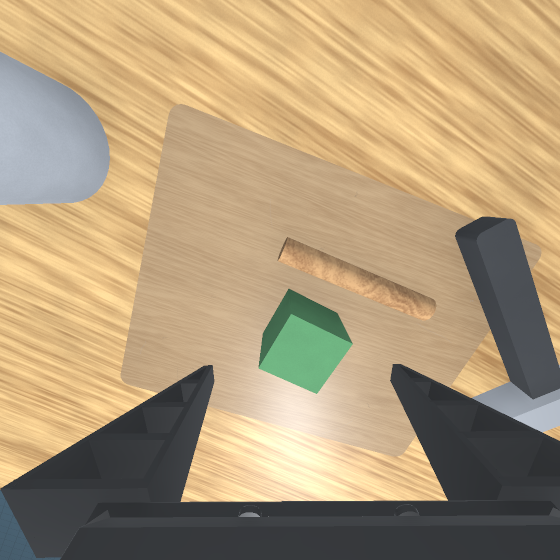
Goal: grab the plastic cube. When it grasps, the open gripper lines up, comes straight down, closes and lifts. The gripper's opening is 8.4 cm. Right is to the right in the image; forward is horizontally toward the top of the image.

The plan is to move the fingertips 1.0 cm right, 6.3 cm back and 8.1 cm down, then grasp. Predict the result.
It slips out as the fingers close.

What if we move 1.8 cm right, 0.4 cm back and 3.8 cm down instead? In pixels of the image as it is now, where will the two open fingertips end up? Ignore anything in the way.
(258, 338) and (393, 337)

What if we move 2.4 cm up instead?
(196, 416) and (417, 415)
